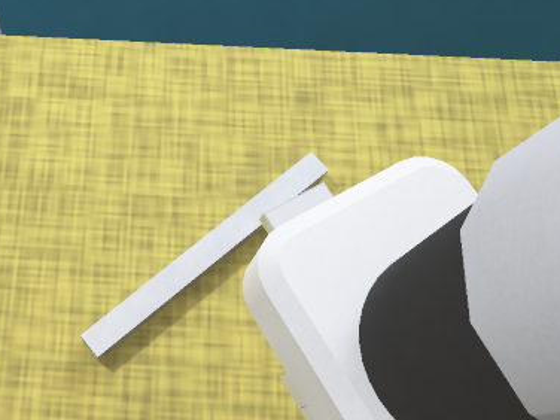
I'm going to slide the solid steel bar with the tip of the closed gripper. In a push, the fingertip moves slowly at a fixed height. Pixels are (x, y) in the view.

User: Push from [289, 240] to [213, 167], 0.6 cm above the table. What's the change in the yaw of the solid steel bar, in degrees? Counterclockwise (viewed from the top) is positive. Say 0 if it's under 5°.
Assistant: 34
